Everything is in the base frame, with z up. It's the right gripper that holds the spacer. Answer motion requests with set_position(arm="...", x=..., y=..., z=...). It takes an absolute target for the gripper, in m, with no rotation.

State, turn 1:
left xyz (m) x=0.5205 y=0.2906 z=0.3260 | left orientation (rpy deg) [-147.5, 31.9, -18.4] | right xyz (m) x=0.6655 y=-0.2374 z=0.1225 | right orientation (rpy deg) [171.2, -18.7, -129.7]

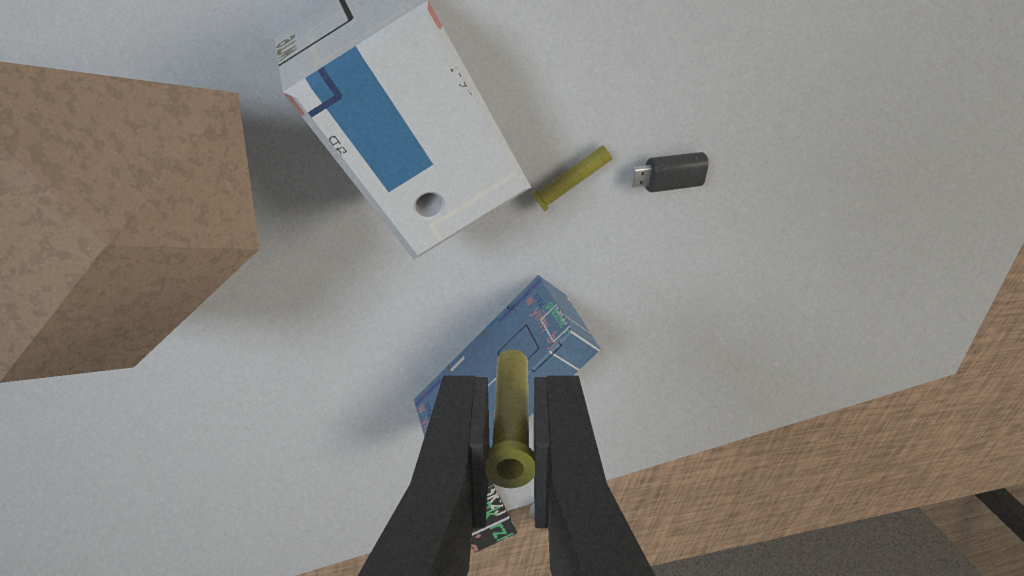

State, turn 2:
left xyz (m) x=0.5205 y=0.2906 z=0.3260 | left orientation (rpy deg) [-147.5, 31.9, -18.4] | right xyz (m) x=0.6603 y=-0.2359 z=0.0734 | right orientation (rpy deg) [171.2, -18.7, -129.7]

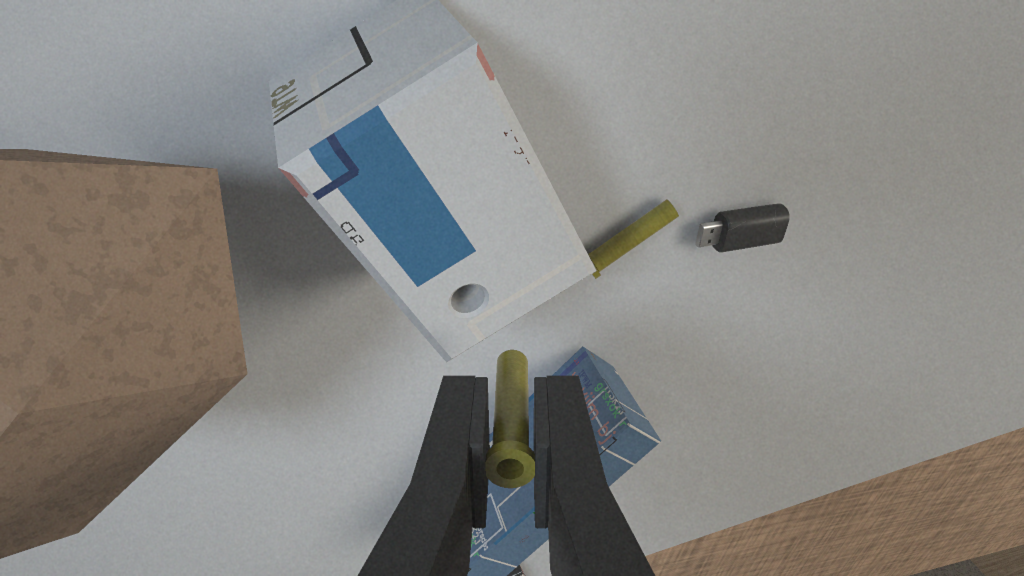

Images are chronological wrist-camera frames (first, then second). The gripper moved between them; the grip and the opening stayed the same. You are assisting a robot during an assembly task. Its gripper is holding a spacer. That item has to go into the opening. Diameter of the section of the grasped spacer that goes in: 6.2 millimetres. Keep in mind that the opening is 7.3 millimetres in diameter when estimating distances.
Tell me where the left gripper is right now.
x=0.5205 y=0.2906 z=0.3260
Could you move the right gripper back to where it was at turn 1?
set_position(arm="right", x=0.6655, y=-0.2374, z=0.1225)
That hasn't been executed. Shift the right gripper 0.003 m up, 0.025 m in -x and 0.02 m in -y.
set_position(arm="right", x=0.6353, y=-0.2559, z=0.0764)
